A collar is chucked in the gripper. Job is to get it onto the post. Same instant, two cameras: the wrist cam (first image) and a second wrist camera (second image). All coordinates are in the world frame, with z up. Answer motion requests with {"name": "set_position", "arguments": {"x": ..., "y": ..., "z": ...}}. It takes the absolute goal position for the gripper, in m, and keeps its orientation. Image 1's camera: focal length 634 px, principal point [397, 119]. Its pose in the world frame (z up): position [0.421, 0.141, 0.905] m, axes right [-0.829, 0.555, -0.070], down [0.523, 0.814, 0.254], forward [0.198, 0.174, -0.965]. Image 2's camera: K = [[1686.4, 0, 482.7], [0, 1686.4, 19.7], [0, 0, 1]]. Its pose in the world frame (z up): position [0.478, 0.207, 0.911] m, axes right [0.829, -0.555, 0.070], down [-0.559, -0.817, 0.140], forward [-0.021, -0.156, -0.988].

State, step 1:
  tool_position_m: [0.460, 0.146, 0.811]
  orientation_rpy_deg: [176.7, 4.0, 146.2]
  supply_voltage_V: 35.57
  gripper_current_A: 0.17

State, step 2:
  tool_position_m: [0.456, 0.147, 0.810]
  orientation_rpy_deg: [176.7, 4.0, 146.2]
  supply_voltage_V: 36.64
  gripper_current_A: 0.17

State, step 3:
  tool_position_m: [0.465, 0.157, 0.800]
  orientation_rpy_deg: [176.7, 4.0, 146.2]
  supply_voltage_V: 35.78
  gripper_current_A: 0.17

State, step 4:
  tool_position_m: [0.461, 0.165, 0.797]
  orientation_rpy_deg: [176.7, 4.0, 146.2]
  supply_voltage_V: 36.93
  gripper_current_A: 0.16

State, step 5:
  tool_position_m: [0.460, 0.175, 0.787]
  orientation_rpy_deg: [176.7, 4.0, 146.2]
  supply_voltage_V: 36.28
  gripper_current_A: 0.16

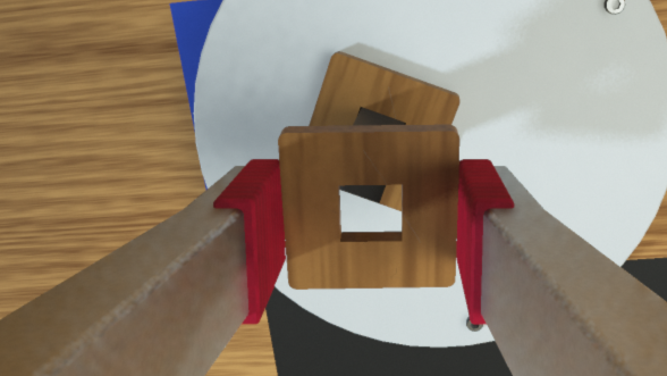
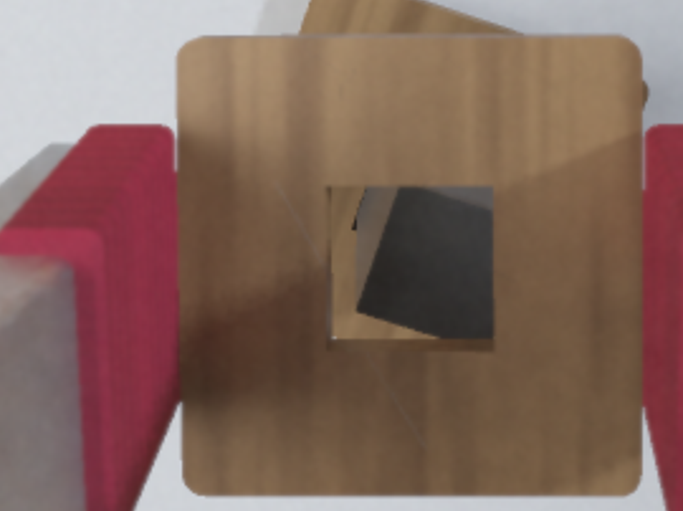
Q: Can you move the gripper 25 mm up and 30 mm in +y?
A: {"name": "set_position", "arguments": {"x": 0.460, "y": 0.205, "z": 0.812}}
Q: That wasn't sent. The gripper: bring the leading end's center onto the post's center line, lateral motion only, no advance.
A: {"name": "set_position", "arguments": {"x": 0.460, "y": 0.170, "z": 0.787}}
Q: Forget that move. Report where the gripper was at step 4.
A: [0.461, 0.165, 0.797]
